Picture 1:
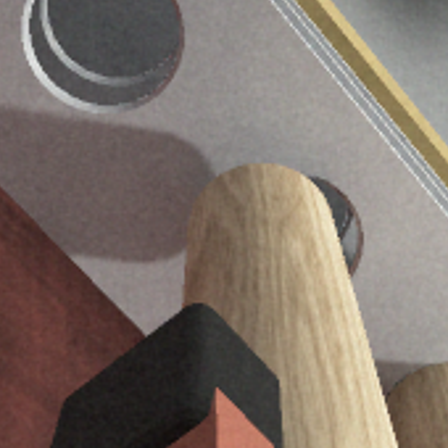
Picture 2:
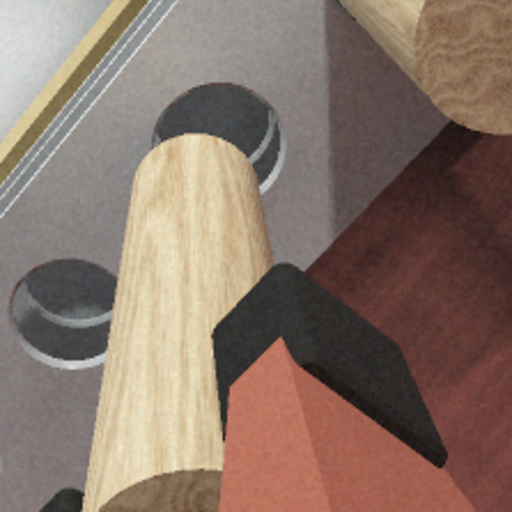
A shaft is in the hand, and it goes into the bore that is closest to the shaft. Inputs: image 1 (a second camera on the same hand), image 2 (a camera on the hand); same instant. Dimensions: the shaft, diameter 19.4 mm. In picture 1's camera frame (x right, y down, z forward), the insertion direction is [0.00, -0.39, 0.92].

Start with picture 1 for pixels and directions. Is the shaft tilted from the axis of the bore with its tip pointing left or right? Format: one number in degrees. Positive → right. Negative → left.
-1
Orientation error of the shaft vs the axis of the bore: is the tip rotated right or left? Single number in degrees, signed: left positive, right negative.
+1
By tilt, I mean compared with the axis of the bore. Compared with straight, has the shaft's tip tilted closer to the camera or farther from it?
Farther from the camera.
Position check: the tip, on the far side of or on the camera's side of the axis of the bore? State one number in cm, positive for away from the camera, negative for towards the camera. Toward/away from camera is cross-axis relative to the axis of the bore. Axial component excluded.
-0.50
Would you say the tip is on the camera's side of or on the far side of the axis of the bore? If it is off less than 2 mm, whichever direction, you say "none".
camera's side
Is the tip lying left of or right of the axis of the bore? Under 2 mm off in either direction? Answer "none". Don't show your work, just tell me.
left
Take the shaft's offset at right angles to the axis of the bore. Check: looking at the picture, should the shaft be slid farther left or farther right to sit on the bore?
Farther right
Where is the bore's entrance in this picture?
(287, 242)
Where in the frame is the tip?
(260, 232)
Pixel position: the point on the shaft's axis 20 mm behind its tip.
(266, 292)
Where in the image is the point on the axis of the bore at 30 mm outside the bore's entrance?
(297, 342)
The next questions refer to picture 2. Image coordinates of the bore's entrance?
(218, 148)
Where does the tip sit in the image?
(195, 194)
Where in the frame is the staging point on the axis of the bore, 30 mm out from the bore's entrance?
(232, 223)
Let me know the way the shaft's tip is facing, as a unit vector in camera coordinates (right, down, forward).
[0.04, -0.38, 0.93]
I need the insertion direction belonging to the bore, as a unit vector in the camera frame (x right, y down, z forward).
[0.00, -0.39, 0.92]
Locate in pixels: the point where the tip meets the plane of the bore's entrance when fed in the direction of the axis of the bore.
(193, 176)
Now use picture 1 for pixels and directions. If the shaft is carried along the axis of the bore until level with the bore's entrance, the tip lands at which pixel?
(259, 211)
